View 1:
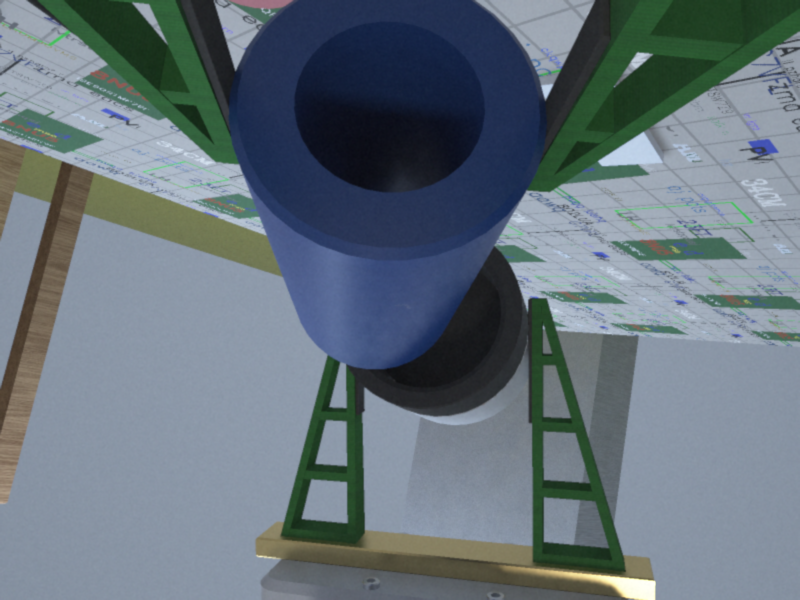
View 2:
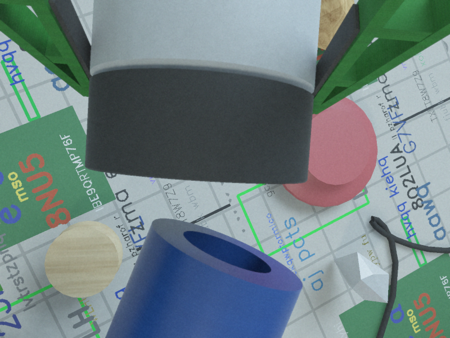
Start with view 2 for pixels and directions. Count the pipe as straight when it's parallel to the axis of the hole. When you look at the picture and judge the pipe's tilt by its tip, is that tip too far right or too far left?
The tip is too far right.

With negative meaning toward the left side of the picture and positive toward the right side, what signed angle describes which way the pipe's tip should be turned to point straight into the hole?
-18.4°

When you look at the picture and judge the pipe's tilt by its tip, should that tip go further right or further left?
The tip should go further left.

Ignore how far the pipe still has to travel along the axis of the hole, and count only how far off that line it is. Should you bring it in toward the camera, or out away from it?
In toward the camera

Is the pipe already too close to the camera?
No

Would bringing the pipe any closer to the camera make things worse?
No

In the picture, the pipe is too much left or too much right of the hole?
Too much right

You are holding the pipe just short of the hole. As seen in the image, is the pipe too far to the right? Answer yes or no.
Yes

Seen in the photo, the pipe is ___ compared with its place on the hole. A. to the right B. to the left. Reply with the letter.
A
